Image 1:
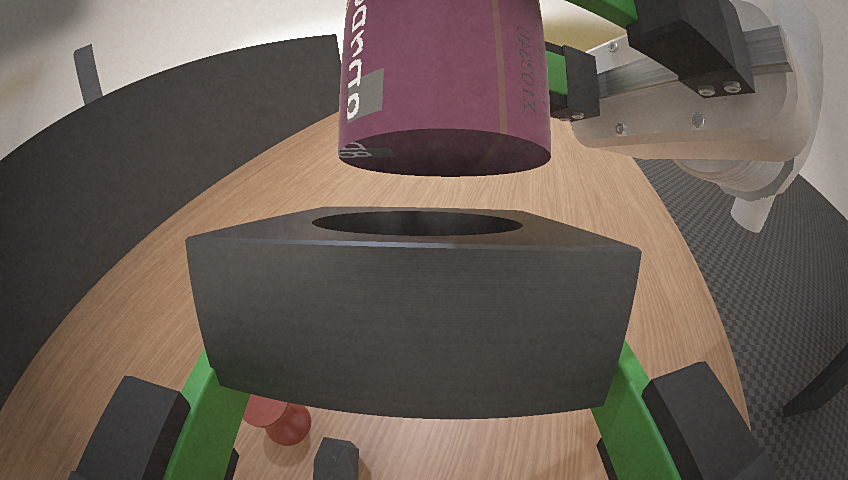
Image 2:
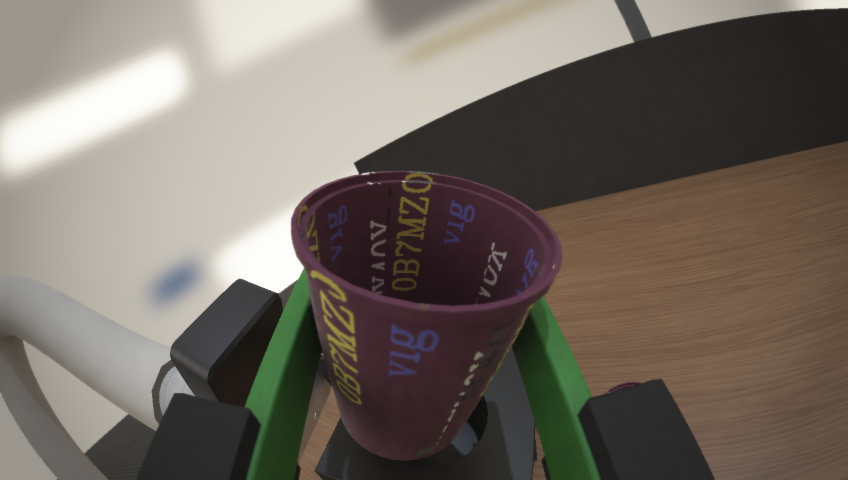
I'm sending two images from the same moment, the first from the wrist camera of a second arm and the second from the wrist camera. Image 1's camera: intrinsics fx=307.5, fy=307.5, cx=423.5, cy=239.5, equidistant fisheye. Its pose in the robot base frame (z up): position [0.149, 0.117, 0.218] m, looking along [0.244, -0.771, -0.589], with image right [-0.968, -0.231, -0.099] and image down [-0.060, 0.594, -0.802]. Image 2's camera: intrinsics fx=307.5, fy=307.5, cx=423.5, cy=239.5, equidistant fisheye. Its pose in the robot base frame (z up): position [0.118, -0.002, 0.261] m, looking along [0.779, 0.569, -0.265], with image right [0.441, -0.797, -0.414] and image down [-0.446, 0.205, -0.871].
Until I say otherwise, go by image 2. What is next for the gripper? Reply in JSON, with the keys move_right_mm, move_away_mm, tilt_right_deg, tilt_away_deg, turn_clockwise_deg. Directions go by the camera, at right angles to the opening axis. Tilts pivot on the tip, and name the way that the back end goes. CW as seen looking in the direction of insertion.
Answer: {"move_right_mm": 7.2, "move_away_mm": 3.3, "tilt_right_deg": -7, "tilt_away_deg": 2, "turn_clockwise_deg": 0}
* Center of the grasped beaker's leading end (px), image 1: x=444, y=160
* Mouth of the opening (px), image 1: x=417, y=219
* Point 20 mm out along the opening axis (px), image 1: x=419, y=125
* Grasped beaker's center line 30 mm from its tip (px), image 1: x=443, y=30
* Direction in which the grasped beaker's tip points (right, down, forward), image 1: [-0.01, 1.00, 0.05]
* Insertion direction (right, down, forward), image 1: [-0.02, 0.98, 0.17]
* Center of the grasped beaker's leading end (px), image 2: x=402, y=402
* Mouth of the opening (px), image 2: x=425, y=410
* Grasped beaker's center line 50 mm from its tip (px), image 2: x=420, y=280
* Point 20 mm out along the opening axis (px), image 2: x=425, y=379
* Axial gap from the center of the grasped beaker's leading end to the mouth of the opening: 12.1 mm
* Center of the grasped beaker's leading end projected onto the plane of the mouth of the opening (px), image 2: x=404, y=419
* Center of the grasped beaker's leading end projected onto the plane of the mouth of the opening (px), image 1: x=443, y=223
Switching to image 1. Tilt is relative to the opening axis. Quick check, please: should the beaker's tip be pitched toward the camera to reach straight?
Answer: No
